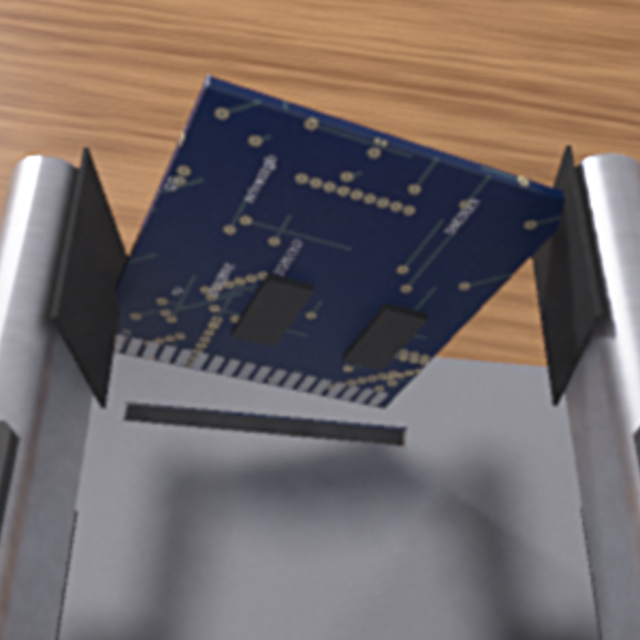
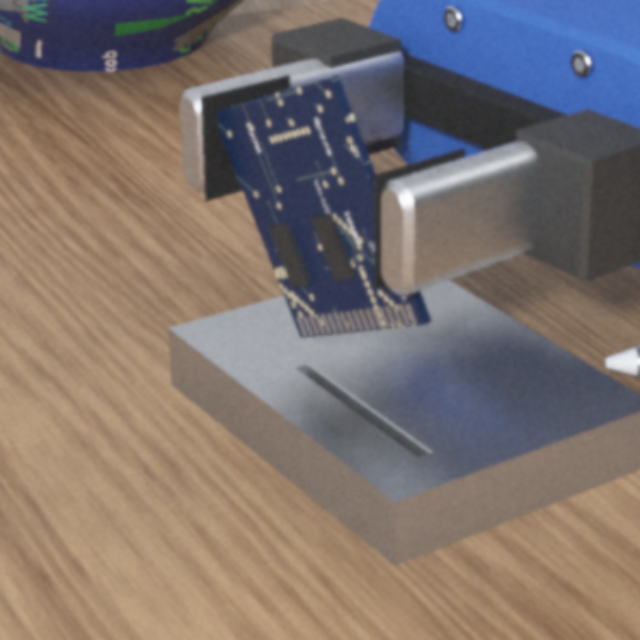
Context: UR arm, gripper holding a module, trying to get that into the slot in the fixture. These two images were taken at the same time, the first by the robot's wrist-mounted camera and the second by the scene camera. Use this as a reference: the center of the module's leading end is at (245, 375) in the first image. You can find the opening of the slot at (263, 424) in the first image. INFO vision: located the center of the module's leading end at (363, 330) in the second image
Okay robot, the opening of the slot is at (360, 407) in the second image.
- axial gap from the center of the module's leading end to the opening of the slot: 15.6 mm
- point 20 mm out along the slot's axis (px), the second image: (359, 305)
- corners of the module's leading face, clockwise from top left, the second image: (300, 338), (307, 335), (432, 321), (424, 325)
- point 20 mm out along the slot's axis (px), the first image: (251, 359)
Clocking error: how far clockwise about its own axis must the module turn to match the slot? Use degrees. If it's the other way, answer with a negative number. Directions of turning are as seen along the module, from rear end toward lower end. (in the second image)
6
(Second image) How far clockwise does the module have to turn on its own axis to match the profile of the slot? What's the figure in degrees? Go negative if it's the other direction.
6
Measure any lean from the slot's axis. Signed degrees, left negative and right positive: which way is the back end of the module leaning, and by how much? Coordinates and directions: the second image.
-20°
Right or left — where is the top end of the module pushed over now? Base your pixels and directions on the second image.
It is pushed over to the left.
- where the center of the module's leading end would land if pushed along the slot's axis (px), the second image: (363, 409)
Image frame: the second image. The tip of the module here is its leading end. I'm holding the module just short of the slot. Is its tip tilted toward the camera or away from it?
Toward the camera.
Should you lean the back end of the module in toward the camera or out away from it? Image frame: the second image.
toward
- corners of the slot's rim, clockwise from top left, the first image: (126, 403), (405, 429), (404, 445), (122, 419)
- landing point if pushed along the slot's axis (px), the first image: (255, 424)
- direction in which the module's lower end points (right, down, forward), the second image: [0.34, 0.93, 0.17]
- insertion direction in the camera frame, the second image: [-0.03, 0.91, 0.41]
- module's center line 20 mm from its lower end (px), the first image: (308, 285)
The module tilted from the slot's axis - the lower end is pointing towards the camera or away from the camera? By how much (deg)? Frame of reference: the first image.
1° towards
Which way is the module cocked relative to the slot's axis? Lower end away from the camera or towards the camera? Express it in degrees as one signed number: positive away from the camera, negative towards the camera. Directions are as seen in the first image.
-1
